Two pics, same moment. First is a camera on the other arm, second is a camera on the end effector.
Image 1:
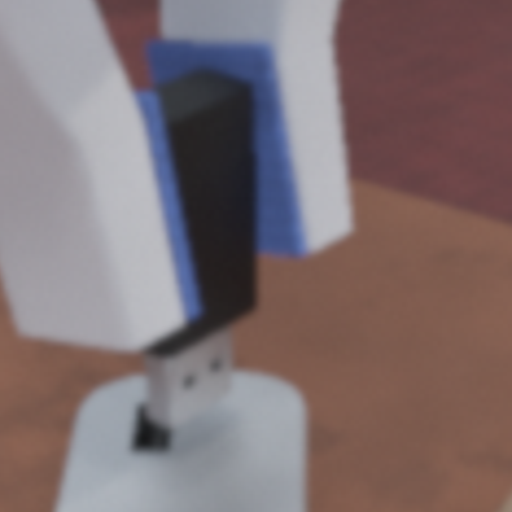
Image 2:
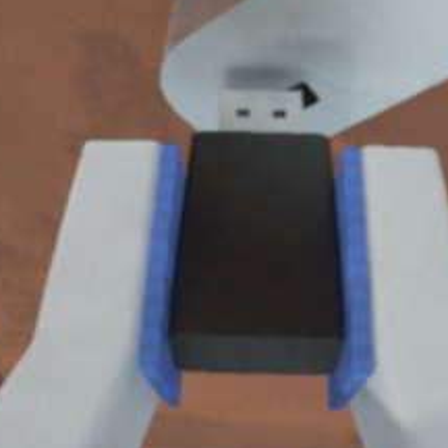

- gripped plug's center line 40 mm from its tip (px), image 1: (181, 119)
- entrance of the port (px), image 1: (153, 426)
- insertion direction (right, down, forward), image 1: [0.01, 0.85, 0.53]
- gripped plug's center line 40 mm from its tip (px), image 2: (256, 332)
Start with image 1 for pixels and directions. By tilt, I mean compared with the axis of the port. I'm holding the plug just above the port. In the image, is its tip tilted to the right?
No
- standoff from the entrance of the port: 3 mm
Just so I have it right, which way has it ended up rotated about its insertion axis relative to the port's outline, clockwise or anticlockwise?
Clockwise
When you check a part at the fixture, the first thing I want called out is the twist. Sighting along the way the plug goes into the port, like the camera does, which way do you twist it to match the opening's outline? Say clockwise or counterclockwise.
counterclockwise
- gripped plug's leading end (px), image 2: (261, 101)
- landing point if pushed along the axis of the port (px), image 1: (192, 425)
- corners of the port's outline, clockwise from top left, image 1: (137, 402), (176, 401), (169, 451), (129, 452)
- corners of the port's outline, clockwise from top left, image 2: (239, 116), (303, 80), (321, 100), (258, 134)
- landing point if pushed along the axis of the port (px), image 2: (261, 88)
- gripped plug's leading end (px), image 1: (190, 406)
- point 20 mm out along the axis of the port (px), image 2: (285, 202)
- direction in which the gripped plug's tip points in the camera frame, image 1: [-0.03, 0.85, 0.53]
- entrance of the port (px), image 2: (280, 108)
